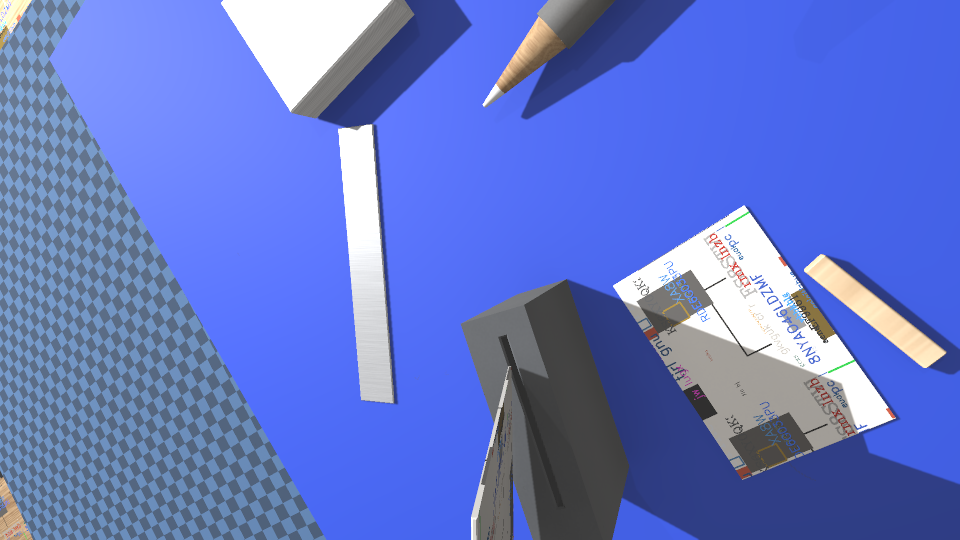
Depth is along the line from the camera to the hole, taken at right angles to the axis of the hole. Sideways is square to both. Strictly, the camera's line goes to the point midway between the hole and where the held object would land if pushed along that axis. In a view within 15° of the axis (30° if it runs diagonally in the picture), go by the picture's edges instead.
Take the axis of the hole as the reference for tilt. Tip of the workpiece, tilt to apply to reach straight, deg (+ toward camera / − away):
12°
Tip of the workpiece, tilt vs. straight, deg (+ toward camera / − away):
-12°
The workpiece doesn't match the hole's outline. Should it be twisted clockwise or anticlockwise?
anticlockwise
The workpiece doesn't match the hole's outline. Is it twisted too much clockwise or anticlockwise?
clockwise
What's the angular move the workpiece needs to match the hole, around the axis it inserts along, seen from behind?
18 degrees counterclockwise
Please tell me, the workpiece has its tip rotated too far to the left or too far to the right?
Too far to the left.
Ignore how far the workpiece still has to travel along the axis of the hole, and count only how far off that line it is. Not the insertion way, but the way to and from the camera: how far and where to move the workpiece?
10.8 mm closer to the camera
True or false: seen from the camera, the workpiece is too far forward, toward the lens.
False
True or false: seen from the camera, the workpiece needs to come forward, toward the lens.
True
